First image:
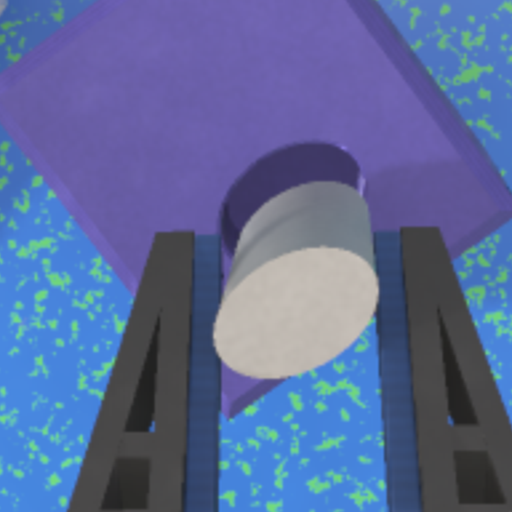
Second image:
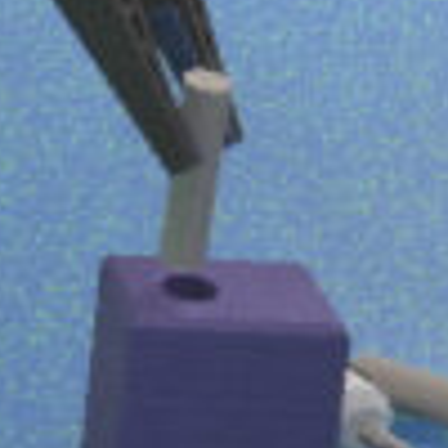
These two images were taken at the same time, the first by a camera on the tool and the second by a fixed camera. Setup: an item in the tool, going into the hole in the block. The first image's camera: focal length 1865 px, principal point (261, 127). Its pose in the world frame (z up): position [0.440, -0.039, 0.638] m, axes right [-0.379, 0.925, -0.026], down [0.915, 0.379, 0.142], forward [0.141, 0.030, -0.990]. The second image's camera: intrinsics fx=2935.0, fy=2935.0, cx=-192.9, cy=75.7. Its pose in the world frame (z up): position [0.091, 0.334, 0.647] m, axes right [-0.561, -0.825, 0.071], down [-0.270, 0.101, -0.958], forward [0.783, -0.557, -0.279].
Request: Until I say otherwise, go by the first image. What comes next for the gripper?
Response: Turn the item 7° anticlockwise, as seen from its rear end. Shift the item 1.1 mm to the left and 1.6 mm toward the top of the picture. Then slide it straight in.
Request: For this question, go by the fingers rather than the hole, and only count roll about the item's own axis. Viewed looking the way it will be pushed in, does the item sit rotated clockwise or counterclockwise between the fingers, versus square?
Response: counterclockwise
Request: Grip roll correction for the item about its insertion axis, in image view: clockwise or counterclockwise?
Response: clockwise
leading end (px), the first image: (303, 234)
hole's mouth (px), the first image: (292, 206)
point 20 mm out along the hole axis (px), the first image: (289, 249)
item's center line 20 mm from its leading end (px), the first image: (299, 274)
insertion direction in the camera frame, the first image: [0.03, -0.14, 0.99]
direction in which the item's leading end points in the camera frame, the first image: [0.04, -0.11, 0.99]
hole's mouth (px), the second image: (189, 287)
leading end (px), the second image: (181, 259)
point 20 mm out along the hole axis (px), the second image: (200, 186)
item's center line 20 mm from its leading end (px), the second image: (196, 158)
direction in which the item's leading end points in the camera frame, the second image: [-0.10, 0.95, 0.28]
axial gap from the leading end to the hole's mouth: 5.4 mm
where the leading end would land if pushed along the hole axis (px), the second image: (178, 286)
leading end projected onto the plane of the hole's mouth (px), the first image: (303, 223)
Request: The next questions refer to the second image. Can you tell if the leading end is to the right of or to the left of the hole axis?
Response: left
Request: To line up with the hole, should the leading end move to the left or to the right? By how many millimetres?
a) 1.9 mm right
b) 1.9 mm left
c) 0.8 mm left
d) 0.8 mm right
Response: a
